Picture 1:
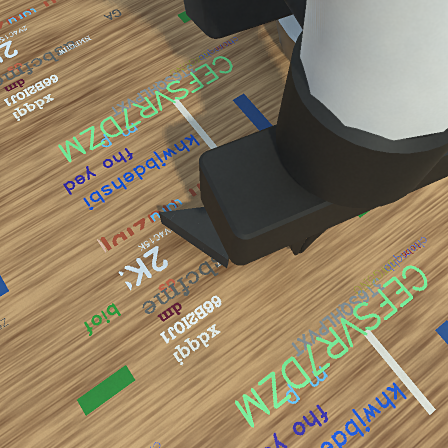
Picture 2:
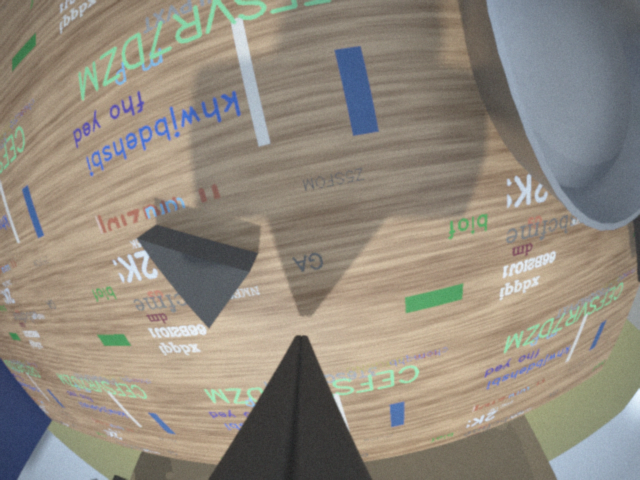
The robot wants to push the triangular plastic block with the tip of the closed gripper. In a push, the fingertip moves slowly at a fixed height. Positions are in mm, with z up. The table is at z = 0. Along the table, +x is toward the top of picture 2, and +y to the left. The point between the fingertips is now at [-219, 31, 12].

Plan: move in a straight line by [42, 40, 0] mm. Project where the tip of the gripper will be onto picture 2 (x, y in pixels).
[210, 264]

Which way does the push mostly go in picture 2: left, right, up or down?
left

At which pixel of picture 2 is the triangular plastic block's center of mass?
[202, 272]

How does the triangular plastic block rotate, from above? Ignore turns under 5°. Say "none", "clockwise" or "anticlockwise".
anticlockwise
